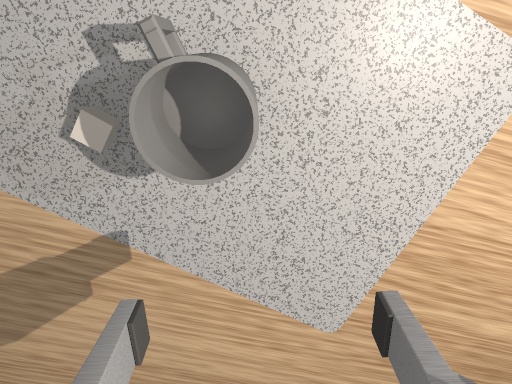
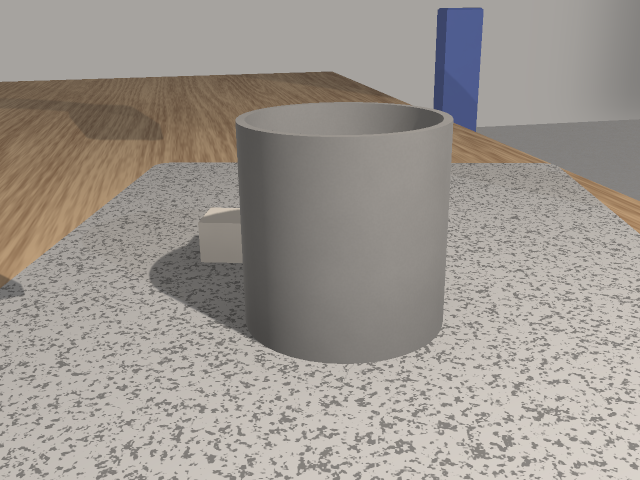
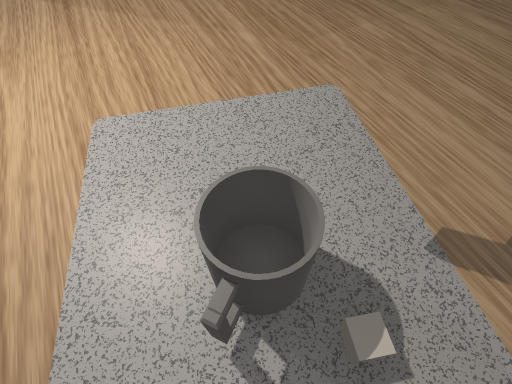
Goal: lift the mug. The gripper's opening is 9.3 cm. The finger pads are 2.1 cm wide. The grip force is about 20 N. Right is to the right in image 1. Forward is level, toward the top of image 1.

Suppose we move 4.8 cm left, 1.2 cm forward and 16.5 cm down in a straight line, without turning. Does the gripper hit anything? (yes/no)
no
